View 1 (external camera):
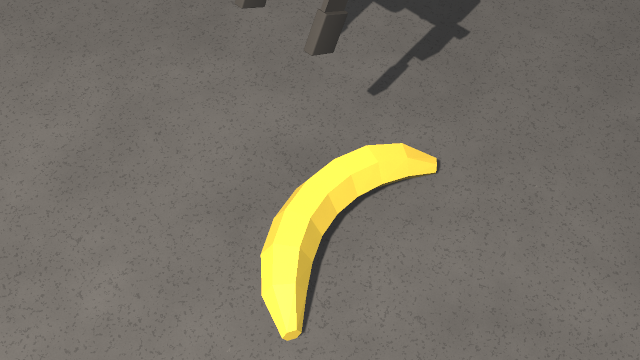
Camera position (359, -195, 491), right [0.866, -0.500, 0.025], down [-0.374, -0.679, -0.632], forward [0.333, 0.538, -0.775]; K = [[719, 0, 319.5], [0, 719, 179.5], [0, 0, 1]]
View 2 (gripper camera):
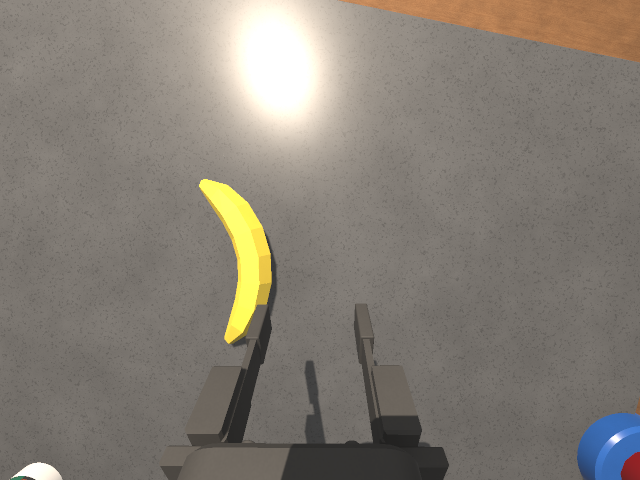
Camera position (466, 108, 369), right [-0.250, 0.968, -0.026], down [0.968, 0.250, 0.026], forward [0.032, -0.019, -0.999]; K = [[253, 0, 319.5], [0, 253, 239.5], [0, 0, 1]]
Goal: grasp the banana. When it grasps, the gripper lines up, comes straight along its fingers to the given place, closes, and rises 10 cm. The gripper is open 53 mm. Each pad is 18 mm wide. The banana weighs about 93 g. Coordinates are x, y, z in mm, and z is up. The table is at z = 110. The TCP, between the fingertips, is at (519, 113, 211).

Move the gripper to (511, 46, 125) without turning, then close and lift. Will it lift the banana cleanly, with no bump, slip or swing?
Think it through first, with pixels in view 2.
Open fingertips: (226, 262) and (279, 261)
Their height above the table: 15 mm
Way in: clear.
The fingers overlap it by 20 mm from their tips.
Width at the pads: 32 mm
Once gripped, the pads press on it head-on.
Weight: about 93 g
Center of mass: (244, 258)
The pads can hold that.
Answer: Yes.

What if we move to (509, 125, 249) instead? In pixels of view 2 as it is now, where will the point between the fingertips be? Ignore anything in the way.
(336, 329)

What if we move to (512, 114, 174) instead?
(318, 293)
